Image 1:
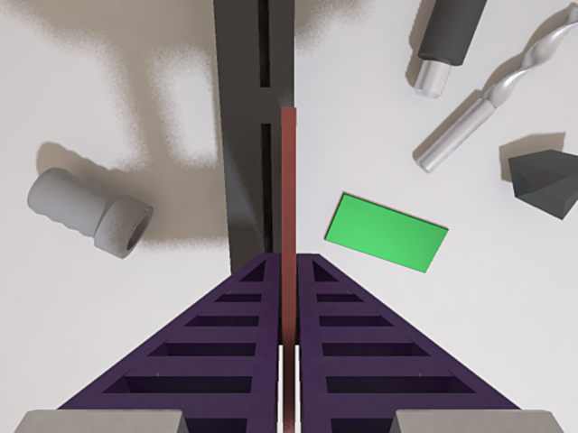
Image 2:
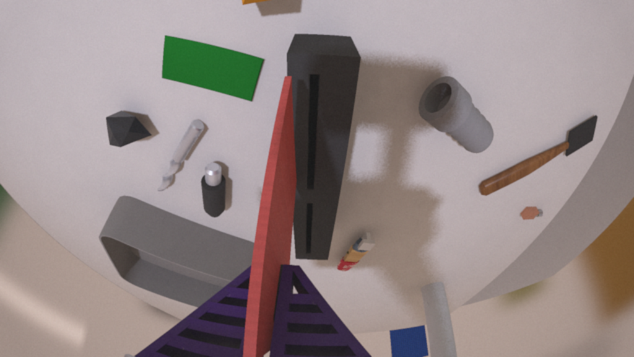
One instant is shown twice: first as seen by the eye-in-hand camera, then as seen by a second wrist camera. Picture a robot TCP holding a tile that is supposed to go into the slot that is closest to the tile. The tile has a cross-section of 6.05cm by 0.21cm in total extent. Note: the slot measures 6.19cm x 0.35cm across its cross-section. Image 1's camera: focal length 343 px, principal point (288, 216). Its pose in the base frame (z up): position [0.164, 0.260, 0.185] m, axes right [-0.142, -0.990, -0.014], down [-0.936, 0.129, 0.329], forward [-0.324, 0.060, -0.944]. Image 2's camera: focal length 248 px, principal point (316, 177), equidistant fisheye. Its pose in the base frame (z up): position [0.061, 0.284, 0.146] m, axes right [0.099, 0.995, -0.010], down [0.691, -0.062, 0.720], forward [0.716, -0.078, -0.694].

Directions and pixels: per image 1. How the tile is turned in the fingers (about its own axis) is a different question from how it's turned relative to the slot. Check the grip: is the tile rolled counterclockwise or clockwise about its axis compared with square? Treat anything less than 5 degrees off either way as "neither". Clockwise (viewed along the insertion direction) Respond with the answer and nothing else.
neither
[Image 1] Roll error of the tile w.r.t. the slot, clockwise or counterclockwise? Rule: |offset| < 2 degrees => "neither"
neither
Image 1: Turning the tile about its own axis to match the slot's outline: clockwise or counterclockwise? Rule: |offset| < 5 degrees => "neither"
neither
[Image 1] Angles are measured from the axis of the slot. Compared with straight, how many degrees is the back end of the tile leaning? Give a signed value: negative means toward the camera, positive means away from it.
-11°
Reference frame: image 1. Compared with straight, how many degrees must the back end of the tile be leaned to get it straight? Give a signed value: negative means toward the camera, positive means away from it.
+11°
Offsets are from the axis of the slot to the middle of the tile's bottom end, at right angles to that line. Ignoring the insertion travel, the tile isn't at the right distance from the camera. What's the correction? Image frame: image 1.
Bring it closer to the camera.
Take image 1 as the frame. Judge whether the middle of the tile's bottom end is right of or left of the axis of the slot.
Right
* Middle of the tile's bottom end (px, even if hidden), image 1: (289, 226)
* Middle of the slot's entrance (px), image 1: (267, 207)
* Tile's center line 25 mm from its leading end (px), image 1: (289, 241)
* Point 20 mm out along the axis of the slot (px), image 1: (263, 226)
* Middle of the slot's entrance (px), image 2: (312, 142)
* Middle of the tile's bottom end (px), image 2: (291, 139)
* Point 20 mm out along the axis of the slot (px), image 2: (310, 175)
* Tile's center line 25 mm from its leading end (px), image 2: (285, 194)
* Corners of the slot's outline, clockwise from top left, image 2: (309, 74), (319, 75), (313, 189), (306, 189)
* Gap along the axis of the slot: 5.9 mm
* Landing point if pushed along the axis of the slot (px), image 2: (292, 131)
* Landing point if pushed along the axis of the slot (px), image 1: (289, 221)
